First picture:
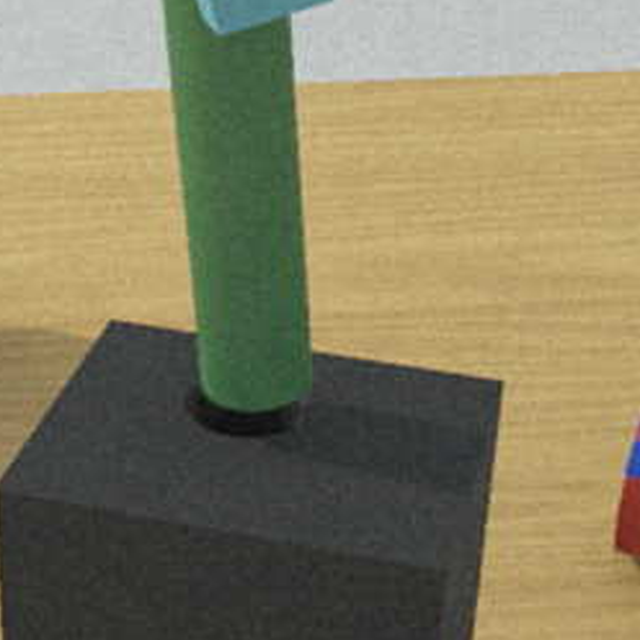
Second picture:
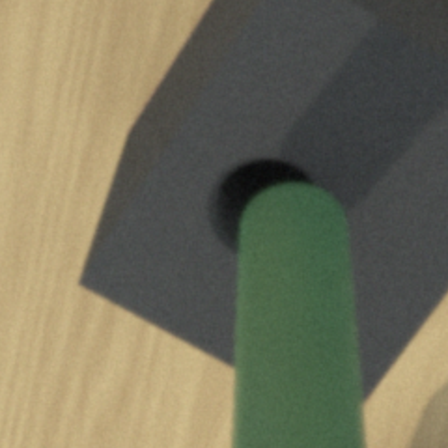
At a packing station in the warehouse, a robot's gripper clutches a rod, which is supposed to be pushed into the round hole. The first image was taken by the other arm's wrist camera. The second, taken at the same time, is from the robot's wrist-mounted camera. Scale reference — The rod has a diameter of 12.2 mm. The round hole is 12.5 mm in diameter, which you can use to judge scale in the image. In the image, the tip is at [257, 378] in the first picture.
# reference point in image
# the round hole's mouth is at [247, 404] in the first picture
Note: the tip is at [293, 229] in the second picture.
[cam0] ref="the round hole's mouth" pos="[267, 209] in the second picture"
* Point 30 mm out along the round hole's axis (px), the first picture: [255, 157]
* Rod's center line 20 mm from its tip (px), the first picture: [244, 218]
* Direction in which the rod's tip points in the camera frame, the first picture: [0.08, 0.80, 0.59]
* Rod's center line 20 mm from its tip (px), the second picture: [296, 340]
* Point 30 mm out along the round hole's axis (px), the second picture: [258, 348]
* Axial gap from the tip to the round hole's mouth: 5.2 mm
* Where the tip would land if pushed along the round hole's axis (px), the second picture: [294, 208]
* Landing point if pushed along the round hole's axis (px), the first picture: [256, 418]
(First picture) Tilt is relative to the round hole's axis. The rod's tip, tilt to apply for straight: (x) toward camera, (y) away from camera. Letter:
x
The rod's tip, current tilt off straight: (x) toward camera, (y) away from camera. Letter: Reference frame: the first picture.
y
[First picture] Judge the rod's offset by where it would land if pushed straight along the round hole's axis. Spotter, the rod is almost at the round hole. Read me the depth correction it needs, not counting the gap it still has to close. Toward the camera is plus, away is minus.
-3.0 mm
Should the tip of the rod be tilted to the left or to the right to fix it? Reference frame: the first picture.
The tip should be tilted to the left.
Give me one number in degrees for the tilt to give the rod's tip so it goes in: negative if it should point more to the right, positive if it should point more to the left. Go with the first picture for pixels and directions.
+6°
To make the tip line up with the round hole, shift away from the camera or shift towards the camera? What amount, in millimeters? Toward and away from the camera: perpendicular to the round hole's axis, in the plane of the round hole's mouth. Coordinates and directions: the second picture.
Away, 0.2 mm
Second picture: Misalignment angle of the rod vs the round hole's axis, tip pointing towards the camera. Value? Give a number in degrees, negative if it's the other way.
6
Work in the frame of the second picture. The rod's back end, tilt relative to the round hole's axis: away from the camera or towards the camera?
Away
